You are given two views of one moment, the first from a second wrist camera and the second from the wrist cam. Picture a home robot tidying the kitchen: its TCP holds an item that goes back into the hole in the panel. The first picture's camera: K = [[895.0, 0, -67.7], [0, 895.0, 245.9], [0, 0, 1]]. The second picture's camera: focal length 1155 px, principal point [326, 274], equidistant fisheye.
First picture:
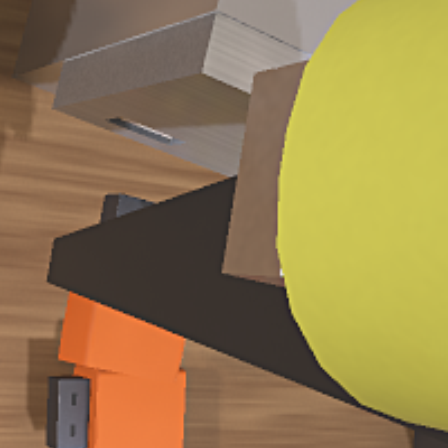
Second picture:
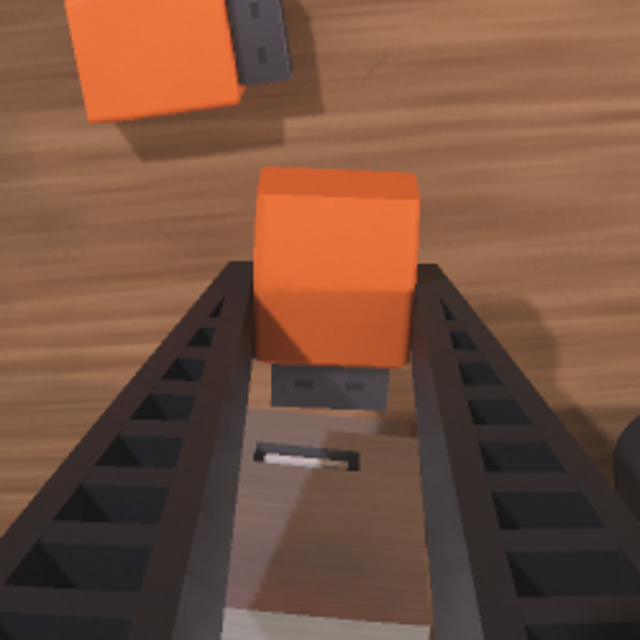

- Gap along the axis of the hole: 16.7 mm
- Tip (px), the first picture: [148, 203]
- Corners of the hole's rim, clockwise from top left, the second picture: [255, 441], [360, 451], [360, 471], [252, 461]

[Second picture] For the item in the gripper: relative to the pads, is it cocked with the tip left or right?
Left
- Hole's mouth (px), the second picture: [307, 456]
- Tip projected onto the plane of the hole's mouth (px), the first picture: [167, 123]
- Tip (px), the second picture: [328, 399]

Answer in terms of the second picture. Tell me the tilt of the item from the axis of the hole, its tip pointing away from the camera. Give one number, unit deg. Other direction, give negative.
0.7
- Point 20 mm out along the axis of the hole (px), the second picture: [318, 347]
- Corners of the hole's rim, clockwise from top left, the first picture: [104, 120], [121, 117], [187, 143], [169, 145]

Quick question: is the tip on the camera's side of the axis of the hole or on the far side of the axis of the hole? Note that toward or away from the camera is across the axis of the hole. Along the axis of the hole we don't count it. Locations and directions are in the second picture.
Camera's side
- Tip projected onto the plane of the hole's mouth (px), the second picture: [318, 493]
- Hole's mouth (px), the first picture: [145, 131]
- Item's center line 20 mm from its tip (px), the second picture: [334, 276]

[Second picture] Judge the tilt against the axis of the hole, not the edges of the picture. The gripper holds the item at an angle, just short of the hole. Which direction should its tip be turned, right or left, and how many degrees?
Left, 3.2 degrees
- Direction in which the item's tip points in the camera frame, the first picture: [0.20, -0.98, 0.07]
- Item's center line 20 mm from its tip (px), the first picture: [129, 302]
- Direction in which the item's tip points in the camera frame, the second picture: [-0.04, 0.91, 0.40]
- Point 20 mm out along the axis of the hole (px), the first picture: [123, 222]

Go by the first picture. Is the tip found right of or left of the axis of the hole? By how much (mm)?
3.9 mm right

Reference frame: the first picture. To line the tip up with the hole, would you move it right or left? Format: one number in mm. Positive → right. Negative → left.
-3.9

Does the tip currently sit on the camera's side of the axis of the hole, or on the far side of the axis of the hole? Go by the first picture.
Camera's side

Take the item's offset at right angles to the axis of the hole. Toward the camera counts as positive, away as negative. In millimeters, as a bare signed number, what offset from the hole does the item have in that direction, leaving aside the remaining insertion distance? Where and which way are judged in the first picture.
9.8
